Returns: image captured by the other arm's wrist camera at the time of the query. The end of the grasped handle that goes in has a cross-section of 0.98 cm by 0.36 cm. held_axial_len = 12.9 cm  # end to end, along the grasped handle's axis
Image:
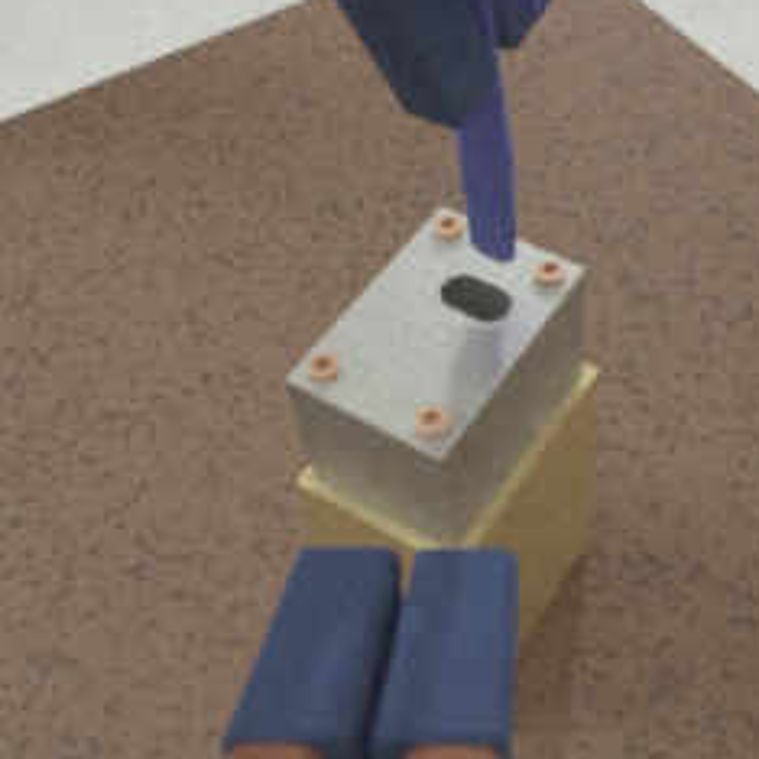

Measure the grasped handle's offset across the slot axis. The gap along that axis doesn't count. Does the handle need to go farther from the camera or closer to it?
Closer to the camera, by 5.3 mm.
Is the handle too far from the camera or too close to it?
Too far from the camera, by 5.3 mm.
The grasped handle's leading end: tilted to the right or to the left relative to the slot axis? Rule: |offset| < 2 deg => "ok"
ok
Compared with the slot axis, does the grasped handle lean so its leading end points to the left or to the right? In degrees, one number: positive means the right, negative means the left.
+1
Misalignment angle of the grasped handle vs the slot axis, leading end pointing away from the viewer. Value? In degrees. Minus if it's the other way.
+21
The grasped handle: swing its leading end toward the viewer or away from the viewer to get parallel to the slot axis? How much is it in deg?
toward, 21 deg
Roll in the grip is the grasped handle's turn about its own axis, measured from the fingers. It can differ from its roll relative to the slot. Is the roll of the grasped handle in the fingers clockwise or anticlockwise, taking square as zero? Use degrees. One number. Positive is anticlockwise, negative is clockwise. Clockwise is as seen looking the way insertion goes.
+5
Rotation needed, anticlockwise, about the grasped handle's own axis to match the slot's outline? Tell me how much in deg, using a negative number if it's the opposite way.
-5
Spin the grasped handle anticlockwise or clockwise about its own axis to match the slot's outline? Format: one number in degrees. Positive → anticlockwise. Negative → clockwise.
-5
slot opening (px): (475, 297)
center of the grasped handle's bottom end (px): (493, 254)
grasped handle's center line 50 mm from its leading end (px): (483, 136)
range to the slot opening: 22.7 cm
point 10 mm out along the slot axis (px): (473, 264)
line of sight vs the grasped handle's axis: 22 deg
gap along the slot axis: 6.6 mm
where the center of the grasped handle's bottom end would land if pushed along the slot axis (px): (495, 277)
